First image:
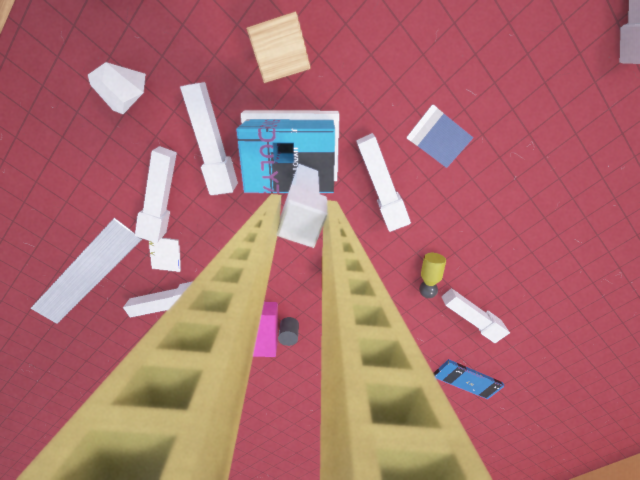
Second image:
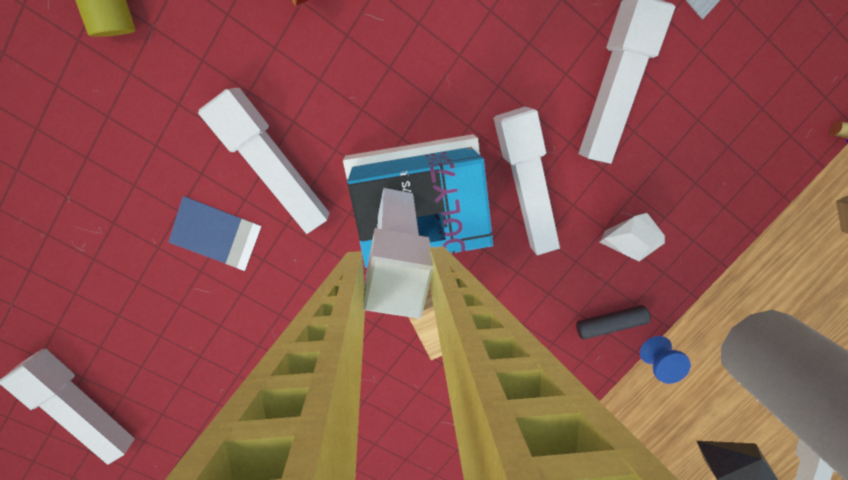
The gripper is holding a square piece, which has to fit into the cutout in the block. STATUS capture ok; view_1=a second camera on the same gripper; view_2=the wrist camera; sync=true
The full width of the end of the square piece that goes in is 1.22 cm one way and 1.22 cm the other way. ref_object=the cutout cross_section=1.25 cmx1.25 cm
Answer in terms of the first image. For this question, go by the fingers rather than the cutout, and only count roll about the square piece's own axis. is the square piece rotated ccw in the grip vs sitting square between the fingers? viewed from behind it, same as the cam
no
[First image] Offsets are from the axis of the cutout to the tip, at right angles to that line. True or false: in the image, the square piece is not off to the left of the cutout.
True
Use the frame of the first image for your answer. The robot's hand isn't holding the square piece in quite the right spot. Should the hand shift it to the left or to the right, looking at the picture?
It should shift it to the left.
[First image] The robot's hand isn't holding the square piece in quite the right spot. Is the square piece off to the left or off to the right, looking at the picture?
It's off to the right.
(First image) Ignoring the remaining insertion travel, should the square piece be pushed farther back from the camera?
No.
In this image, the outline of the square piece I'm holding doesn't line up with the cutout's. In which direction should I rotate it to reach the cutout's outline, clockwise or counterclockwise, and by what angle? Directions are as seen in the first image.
Counterclockwise, 21°.
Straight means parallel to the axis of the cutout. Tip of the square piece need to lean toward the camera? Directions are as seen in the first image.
Yes
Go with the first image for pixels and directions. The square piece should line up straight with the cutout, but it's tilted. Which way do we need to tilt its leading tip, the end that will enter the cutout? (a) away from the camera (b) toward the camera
b
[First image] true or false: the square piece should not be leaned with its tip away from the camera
true
